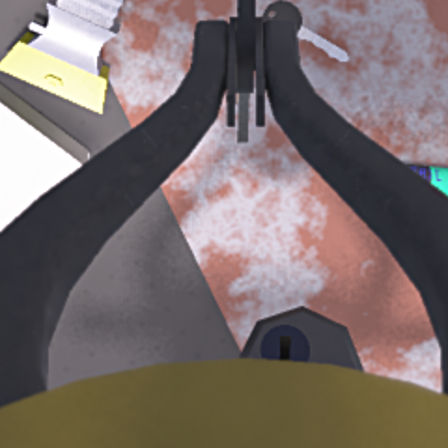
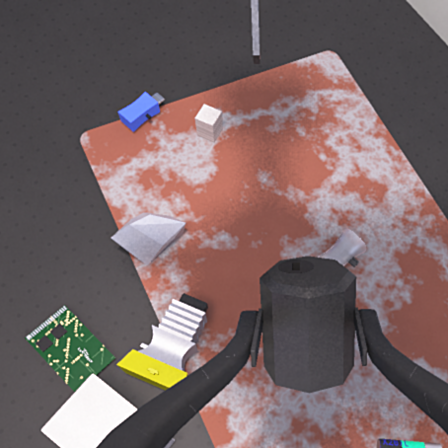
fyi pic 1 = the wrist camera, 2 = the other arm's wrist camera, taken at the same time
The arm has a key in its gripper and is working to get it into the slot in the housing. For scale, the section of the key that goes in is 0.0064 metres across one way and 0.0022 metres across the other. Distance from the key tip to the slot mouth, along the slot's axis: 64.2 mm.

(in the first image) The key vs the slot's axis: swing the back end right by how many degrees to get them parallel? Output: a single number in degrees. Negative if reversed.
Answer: -1
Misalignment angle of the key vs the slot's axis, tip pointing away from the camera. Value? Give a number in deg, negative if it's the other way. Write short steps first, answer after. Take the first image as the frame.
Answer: If it were straight, the key would be seen about 29° from end-on
It's seen about 26° from end-on
Its back end leans 29 - 26 = 3° towards the camera, so its tip points away from the camera
Final answer: 3
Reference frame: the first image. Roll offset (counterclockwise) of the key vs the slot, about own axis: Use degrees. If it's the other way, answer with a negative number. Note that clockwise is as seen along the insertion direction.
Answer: 4
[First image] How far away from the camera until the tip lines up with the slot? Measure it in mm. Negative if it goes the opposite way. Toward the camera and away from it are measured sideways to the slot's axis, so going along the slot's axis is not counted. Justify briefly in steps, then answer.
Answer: The first image: tip at [242, 135], slot at [285, 349]
The second image: tip at [256, 63], slot at [296, 266]
Let g be the gap along the axis, d the offset away from the first image's camera, and s the offset to the right in the first image
s ≈ -12.0 mm
In the first image it looks 41.8 mm out along the axis: 0.31 g + 0.95 d + 0.07 s = 41.8
In the second image it looks 68.4 mm out along the axis: 0.92 g + 0.38 d = 68.4
Solving: g = 64.5 mm, d = 23.8 mm
Final answer: -23.8
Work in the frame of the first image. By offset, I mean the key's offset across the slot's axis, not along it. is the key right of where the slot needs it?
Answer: no
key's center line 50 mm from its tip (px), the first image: [246, 6]
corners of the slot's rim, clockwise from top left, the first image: [280, 335], [291, 336], [289, 364], [279, 363]
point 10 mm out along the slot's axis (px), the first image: [286, 335]
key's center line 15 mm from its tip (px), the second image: [255, 14]
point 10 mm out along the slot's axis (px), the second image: [295, 238]
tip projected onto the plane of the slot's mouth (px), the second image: [264, 243]
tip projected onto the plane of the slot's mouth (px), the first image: [242, 256]
